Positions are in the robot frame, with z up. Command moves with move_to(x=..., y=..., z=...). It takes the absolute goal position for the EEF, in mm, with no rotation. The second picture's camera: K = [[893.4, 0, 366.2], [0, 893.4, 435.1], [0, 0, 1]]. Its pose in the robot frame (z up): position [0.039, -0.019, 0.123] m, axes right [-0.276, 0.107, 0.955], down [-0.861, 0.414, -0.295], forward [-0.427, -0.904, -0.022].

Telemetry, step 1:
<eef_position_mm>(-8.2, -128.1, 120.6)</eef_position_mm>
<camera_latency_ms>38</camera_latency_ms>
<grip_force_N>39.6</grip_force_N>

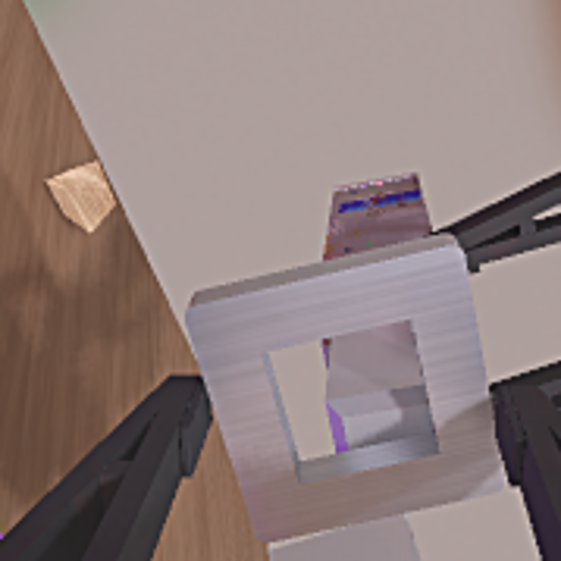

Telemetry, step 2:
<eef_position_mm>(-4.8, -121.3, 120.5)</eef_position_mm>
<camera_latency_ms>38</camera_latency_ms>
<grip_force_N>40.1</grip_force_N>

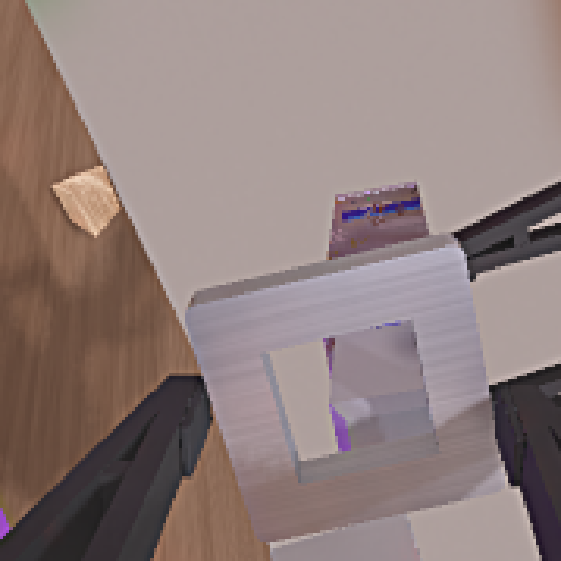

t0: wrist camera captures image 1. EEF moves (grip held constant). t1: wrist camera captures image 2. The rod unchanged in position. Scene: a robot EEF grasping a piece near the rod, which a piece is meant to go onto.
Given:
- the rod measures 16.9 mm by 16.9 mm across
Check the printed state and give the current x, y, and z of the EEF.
(-4.8, -121.3, 120.5)
